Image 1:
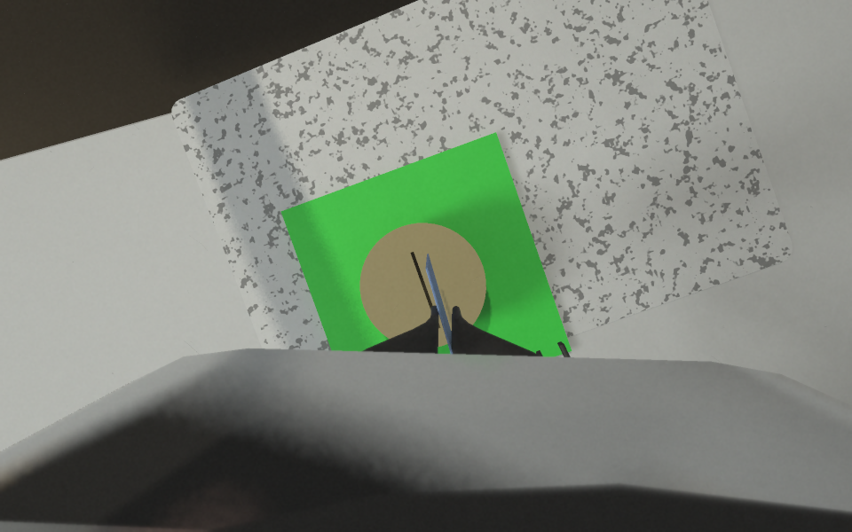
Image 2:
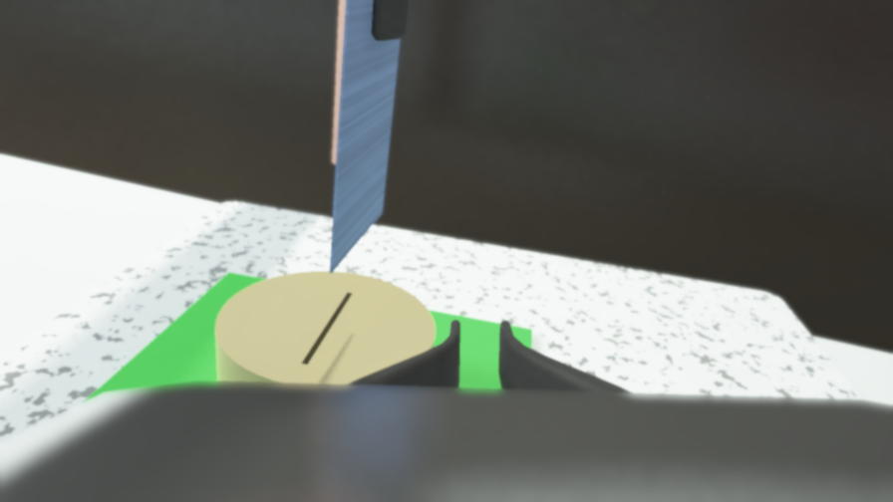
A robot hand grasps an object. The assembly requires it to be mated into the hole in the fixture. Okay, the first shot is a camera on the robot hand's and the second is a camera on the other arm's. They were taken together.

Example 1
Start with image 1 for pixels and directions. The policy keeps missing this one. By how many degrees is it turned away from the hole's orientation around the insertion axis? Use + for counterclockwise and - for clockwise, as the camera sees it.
-3.2°
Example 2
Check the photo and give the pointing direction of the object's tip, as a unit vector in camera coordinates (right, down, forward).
[0.02, -0.08, 1.00]
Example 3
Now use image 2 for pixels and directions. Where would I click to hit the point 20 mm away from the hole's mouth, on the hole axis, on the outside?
[331, 280]
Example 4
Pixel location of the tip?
[358, 240]
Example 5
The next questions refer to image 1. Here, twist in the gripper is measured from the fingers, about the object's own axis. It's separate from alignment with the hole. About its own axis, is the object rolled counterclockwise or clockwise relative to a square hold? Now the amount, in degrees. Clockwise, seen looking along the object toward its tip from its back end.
17.5 degrees counterclockwise
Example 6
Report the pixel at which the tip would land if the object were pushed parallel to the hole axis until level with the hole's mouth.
[440, 289]
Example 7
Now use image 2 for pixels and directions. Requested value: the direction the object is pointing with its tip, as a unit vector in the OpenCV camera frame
[-0.14, 0.88, 0.45]
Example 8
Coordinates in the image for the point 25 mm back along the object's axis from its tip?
[364, 175]
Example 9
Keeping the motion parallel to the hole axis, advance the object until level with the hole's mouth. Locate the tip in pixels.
[351, 333]
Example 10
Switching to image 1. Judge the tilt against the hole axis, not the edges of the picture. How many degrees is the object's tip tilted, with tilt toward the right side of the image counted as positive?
-1.9°
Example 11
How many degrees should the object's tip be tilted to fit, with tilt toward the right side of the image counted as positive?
1.9°
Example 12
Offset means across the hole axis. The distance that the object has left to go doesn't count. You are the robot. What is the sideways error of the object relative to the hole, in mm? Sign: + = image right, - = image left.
+10.5 mm
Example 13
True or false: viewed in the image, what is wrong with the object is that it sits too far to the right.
True
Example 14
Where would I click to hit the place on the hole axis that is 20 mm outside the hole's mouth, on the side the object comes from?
[424, 294]
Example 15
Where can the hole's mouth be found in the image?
[425, 290]
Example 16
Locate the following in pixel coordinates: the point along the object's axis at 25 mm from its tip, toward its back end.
[441, 306]
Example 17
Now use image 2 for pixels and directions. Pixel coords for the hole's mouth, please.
[329, 324]
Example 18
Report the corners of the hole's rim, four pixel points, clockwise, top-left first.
[347, 292], [352, 293], [307, 364], [301, 363]
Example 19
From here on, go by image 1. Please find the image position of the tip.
[440, 298]
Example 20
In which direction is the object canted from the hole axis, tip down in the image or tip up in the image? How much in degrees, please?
1.6 degrees up
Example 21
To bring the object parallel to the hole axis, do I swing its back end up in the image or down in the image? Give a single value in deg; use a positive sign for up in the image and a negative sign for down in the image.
1.6
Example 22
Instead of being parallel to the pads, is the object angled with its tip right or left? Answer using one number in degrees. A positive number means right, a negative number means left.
-0.8
